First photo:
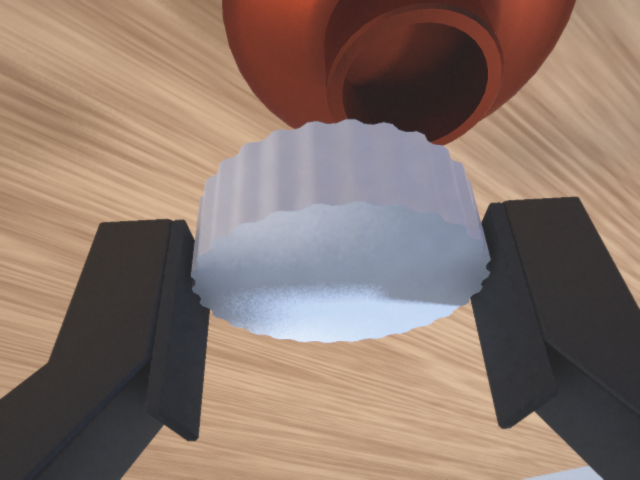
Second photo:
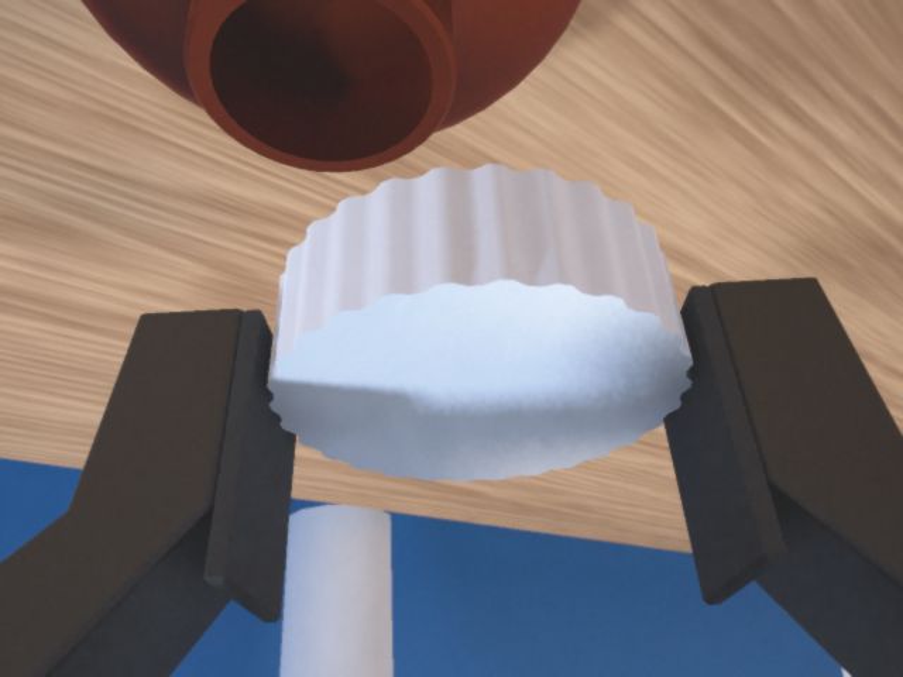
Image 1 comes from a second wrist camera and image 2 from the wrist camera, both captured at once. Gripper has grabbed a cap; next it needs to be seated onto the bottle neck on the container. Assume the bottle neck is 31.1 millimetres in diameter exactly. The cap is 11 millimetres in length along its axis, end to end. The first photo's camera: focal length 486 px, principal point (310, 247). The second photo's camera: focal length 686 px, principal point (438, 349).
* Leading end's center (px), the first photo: (334, 219)
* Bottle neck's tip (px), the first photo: (413, 91)
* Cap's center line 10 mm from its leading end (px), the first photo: (339, 282)
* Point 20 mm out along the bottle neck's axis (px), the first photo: (432, 171)
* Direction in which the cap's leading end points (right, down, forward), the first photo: [-0.03, -0.85, 0.53]
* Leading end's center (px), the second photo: (471, 306)
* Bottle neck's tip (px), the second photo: (323, 85)
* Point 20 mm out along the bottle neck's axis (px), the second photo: (317, 224)
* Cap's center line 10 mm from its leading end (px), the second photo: (477, 396)
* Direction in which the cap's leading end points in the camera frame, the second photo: [-0.03, -0.85, 0.53]
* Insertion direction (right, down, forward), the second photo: [-0.04, -0.89, 0.45]
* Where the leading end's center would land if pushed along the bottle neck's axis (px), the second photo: (455, 86)
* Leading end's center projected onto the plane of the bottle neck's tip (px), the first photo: (327, 89)
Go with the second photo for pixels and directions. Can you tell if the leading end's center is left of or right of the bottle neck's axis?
Right
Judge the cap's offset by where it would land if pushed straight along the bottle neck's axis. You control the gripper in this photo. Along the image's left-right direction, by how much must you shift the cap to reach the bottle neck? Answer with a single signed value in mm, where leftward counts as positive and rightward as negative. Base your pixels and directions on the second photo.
+15.4 mm
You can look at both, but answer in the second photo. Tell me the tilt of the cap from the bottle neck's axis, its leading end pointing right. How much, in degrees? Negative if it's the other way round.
1
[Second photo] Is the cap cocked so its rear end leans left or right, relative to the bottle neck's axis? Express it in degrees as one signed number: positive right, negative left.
-1
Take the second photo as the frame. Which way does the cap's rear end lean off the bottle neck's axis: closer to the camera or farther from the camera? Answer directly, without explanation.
Closer
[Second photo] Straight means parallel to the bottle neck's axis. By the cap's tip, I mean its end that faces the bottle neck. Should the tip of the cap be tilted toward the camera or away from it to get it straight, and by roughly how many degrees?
Toward the camera, 5°
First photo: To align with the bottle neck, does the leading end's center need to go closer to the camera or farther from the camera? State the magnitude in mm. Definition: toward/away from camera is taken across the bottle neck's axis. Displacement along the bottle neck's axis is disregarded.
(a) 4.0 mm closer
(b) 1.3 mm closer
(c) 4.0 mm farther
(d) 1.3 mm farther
c
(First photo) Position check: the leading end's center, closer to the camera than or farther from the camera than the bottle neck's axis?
Closer
